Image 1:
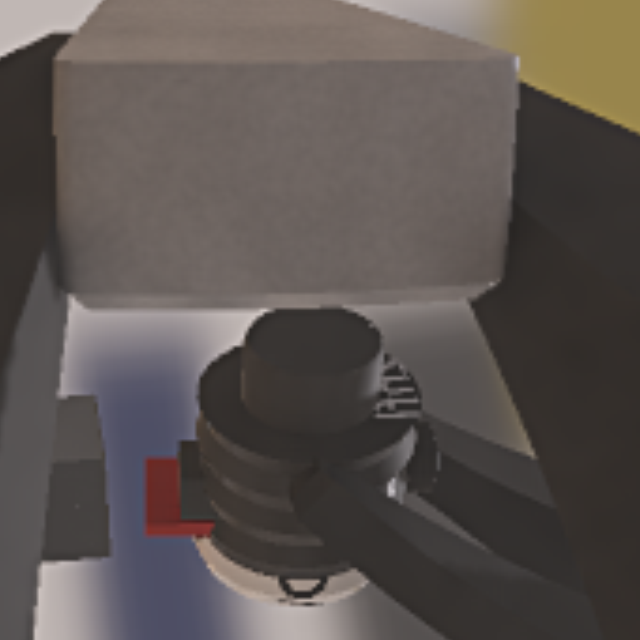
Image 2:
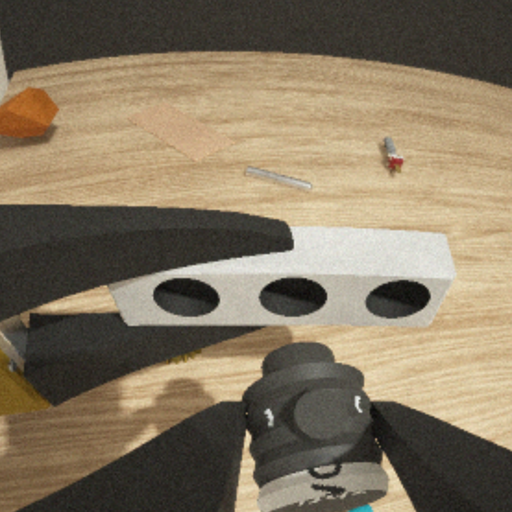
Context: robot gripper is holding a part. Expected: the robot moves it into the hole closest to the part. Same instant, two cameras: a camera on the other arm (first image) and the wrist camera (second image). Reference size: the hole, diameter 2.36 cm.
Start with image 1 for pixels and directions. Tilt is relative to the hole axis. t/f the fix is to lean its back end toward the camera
true
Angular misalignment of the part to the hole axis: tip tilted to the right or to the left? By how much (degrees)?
1 degree right
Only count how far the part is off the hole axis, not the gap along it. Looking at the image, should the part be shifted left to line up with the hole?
Yes
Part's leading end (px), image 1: x=314, y=337
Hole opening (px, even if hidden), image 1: x=238, y=140
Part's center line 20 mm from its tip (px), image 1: x=304, y=439
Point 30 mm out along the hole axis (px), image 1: x=233, y=335
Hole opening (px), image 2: x=293, y=298
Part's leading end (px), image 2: x=297, y=359
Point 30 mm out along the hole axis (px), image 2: x=295, y=376
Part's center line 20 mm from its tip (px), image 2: x=309, y=423
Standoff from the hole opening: 30.6 mm
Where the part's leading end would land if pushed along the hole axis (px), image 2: x=294, y=276
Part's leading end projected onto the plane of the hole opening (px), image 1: x=323, y=139
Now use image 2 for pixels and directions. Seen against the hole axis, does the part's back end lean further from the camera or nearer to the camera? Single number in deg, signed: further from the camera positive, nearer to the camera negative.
+1
